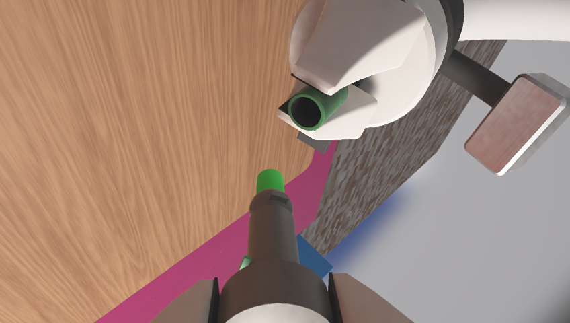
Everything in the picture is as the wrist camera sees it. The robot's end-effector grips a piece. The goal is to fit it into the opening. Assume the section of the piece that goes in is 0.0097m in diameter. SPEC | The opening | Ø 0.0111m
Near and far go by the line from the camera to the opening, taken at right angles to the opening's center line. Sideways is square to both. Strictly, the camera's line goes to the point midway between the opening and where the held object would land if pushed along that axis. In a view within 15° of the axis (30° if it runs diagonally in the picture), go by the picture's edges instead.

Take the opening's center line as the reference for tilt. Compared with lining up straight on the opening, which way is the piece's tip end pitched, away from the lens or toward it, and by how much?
Away from the lens, 25°

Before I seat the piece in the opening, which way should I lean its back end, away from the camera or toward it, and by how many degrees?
Away from the camera, by 25 degrees.

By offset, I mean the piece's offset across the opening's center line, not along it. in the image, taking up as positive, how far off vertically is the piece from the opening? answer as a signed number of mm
-8.1 mm

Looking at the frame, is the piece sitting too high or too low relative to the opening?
Too low

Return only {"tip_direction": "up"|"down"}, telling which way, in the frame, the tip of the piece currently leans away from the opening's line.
{"tip_direction": "up"}

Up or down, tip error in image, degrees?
Up 20°

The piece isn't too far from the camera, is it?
Yes, it is.
